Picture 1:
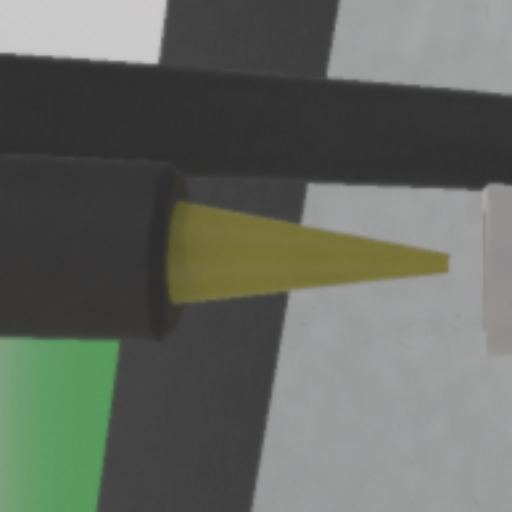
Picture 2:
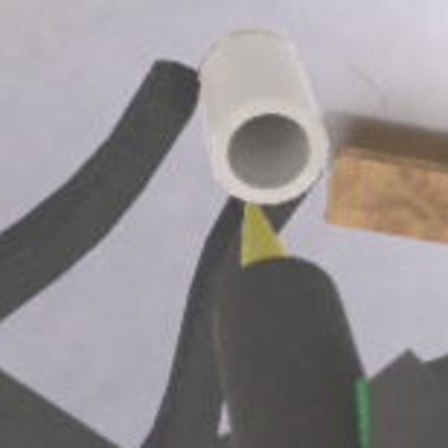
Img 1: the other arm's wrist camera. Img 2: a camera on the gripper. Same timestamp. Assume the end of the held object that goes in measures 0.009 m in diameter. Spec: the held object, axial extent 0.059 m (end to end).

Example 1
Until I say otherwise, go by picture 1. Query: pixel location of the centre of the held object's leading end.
(448, 263)
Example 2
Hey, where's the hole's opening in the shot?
(483, 271)
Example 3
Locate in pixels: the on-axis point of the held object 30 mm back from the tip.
(97, 249)
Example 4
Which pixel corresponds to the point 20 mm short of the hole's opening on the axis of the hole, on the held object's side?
(267, 272)
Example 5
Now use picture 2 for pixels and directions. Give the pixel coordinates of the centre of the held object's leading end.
(251, 207)
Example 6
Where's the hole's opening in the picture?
(269, 152)
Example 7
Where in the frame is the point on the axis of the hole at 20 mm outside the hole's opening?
(287, 222)
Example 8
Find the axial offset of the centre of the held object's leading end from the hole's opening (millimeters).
3.2 mm
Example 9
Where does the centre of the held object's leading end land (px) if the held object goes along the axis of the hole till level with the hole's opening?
(248, 196)
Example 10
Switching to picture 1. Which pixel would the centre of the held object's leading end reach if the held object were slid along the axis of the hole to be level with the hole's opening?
(485, 263)
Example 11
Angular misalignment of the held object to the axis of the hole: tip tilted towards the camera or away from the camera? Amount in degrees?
Away, 1.5°
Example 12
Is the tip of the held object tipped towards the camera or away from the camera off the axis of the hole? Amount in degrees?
Away, 1.5°
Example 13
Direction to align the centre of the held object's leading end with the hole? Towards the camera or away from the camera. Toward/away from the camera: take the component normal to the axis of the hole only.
Away
